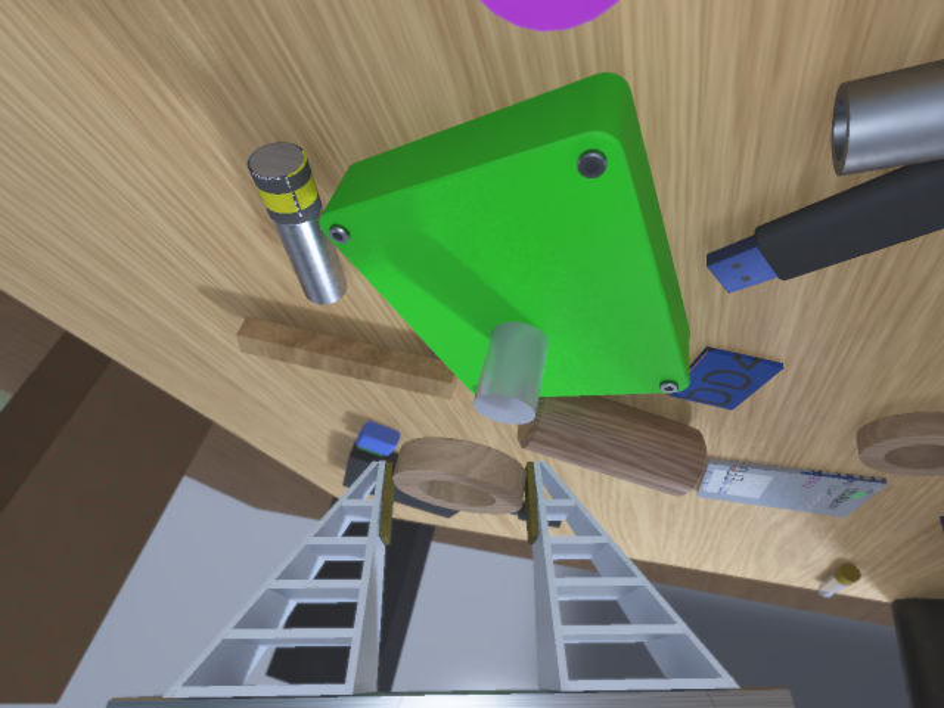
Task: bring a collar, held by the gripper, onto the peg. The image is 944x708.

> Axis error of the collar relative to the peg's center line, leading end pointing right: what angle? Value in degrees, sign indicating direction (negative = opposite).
-3
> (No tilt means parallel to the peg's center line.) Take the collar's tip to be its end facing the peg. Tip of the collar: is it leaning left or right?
Left.
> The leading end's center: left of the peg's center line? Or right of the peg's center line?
left
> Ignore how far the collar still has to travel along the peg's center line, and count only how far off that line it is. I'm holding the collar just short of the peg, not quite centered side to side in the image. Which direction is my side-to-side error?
Leftward.
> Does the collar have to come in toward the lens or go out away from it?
in
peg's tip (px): (503, 410)
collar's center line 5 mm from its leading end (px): (459, 481)
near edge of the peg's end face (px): (507, 396)
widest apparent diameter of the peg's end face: 63 px
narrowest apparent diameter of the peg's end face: 27 px
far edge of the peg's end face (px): (500, 422)
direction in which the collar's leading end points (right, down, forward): [0.18, -0.84, 0.50]
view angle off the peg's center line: 65°
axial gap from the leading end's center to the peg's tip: 14 mm
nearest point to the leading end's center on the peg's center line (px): (492, 459)
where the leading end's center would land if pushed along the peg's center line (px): (475, 416)
